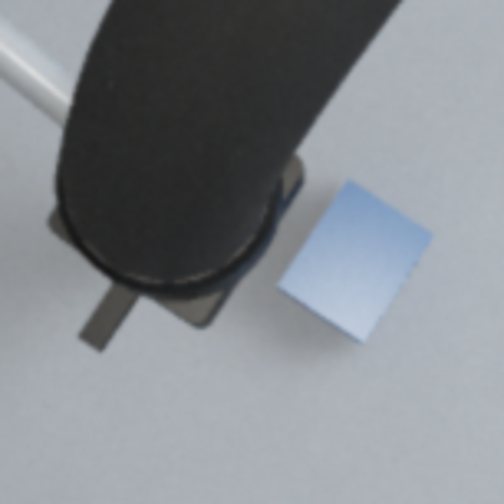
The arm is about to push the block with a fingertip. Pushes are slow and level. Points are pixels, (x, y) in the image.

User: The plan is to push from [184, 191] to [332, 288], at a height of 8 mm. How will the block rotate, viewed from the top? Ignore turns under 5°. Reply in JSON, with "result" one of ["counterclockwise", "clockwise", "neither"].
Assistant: {"result": "counterclockwise"}
